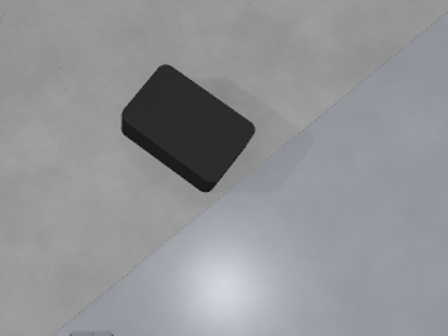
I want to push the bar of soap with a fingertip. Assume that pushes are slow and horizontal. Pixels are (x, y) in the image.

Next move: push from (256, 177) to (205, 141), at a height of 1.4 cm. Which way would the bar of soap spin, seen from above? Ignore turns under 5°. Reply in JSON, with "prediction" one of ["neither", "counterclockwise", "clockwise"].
{"prediction": "neither"}
